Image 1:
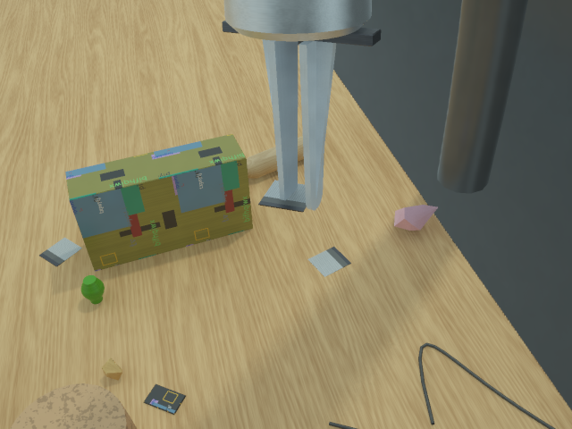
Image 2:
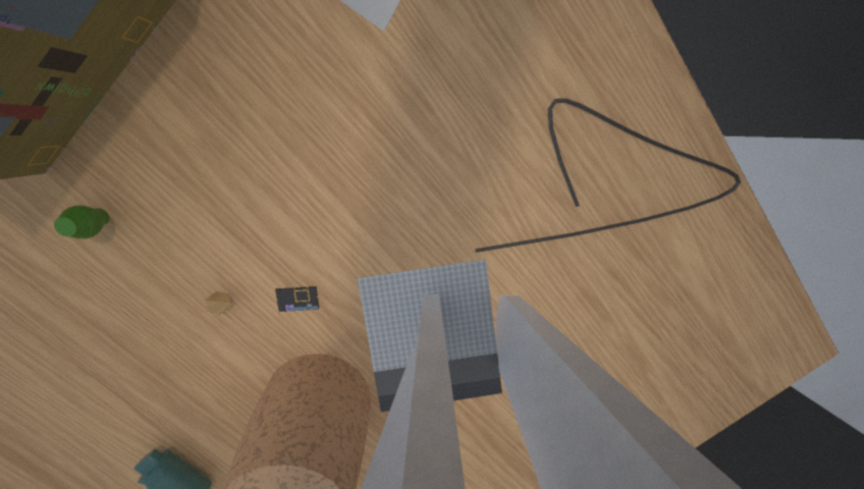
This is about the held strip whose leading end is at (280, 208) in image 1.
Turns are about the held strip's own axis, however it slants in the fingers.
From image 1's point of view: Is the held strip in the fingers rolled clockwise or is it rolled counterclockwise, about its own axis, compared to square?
Clockwise

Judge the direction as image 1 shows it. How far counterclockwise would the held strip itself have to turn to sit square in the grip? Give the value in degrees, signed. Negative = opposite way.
2

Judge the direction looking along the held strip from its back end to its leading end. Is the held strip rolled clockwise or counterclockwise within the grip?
Counterclockwise

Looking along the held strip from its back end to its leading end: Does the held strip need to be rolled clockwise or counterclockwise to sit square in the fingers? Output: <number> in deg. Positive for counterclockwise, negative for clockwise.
-2
